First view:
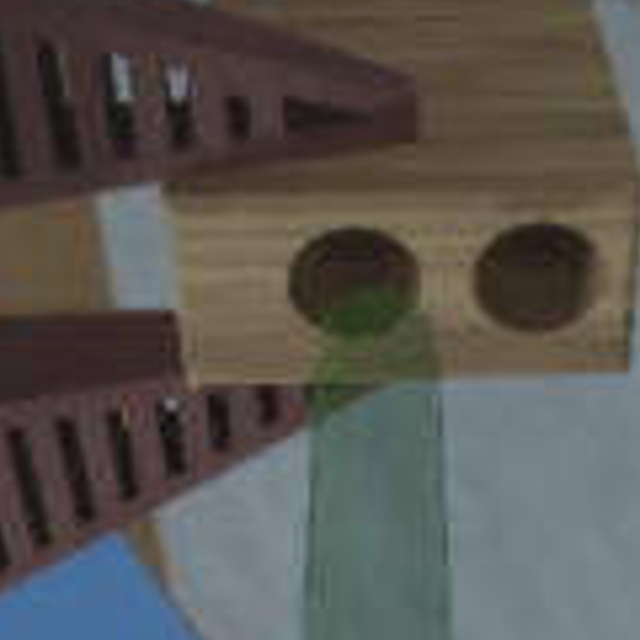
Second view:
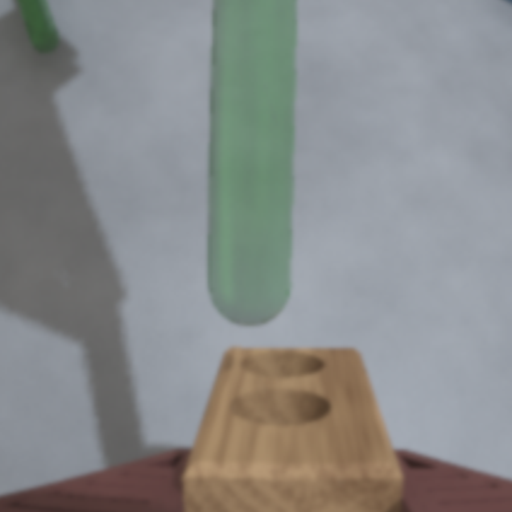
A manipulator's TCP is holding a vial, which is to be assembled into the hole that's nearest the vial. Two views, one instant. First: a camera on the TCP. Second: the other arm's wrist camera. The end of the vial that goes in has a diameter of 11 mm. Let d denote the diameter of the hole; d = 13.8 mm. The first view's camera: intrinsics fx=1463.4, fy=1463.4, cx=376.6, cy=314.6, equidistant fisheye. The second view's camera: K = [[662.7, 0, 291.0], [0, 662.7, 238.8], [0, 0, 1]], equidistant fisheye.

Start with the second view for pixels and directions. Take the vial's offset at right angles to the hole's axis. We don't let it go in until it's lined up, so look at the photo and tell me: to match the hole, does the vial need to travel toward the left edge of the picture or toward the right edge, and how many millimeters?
Toward the right edge, 4.2 mm
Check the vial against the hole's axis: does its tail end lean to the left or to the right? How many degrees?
Right, 1°
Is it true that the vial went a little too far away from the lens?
Yes
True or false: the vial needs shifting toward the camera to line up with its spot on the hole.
True
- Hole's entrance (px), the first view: x=354, y=284
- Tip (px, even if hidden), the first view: x=377, y=313
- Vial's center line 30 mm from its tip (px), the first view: x=377, y=550
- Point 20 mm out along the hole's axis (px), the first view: x=351, y=414
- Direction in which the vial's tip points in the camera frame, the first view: [0.00, -0.61, 0.79]
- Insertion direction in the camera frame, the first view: [0.00, -0.60, 0.80]
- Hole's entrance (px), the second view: x=280, y=405
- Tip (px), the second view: x=249, y=324
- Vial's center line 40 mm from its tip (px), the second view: x=254, y=23
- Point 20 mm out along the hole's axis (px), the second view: x=281, y=259
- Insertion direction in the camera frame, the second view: [-0.01, 0.99, 0.13]
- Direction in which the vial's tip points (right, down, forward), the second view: [-0.02, 0.99, 0.13]
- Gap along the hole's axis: 10.8 mm
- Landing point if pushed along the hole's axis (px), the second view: x=249, y=398
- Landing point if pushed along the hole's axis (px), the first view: x=377, y=248
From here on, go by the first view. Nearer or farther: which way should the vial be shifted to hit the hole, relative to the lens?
Farther
